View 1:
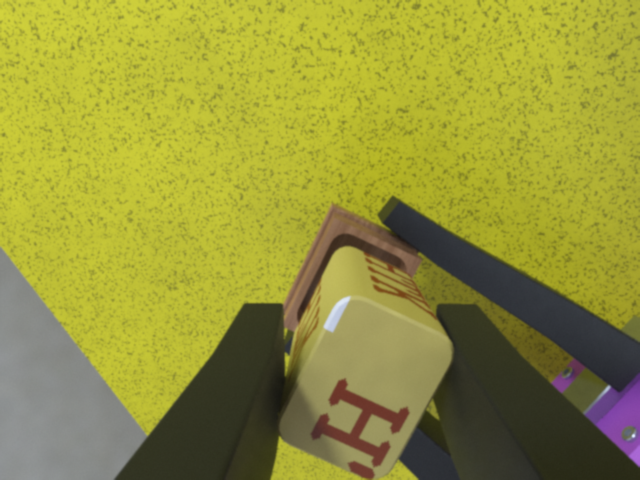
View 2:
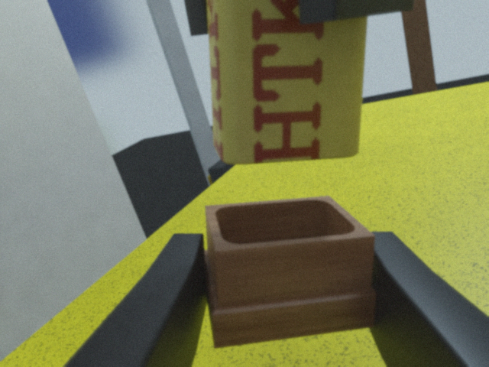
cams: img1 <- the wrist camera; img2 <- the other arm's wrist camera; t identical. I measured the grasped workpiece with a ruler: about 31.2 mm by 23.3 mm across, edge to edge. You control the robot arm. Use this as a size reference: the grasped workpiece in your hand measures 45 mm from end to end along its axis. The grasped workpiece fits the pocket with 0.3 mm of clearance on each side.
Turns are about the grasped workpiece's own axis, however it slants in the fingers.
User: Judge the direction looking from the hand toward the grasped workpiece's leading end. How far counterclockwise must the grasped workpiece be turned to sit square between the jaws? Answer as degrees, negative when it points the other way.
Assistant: 26
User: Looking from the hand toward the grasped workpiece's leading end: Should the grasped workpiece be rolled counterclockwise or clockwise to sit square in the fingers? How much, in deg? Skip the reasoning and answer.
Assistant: Counterclockwise, 26°
